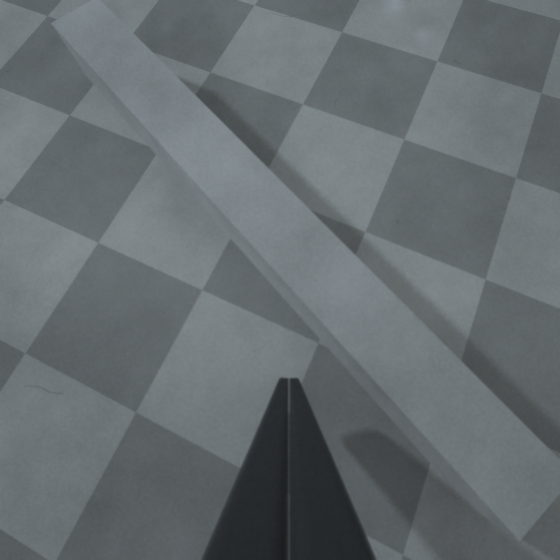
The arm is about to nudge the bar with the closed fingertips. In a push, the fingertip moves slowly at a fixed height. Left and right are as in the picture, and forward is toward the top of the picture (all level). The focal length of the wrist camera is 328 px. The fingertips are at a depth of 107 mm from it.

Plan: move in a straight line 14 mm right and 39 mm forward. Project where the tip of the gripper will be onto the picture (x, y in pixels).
(326, 276)

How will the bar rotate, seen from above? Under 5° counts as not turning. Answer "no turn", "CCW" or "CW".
CCW
